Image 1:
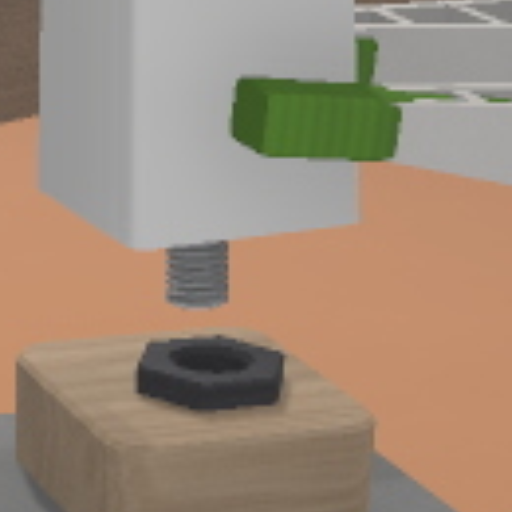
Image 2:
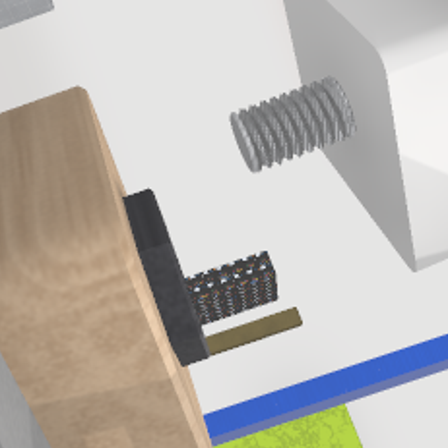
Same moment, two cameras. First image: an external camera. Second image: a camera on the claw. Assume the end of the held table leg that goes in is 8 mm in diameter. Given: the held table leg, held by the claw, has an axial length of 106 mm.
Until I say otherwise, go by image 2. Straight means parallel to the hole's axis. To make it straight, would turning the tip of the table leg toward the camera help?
No
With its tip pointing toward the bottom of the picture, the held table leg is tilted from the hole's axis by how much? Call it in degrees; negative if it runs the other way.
1
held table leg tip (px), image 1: [197, 300]
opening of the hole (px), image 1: [212, 358]
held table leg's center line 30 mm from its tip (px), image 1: [196, 63]
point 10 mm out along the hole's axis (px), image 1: [215, 286]
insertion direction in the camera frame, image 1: [-0.09, 0.93, 0.36]
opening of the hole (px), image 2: [181, 272]
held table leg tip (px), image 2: [241, 143]
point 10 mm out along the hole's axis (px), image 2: [263, 244]
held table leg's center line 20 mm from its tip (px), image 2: [401, 84]
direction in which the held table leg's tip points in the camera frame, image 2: [-0.94, 0.35, 0.01]
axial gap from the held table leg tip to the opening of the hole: 11.6 mm
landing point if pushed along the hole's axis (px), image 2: [147, 175]
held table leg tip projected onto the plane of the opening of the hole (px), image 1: [193, 387]
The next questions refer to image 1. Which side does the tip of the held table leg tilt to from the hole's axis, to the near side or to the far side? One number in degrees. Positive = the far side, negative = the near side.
1
